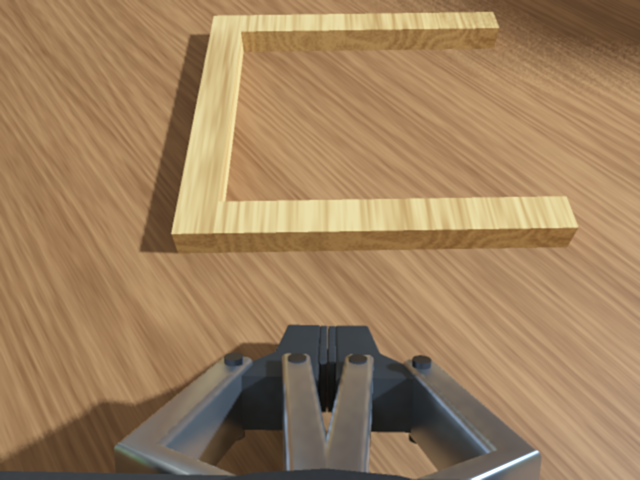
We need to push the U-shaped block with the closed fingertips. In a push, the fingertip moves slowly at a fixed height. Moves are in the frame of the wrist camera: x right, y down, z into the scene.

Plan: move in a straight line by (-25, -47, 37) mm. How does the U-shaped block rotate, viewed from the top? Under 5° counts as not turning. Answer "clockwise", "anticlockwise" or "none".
clockwise
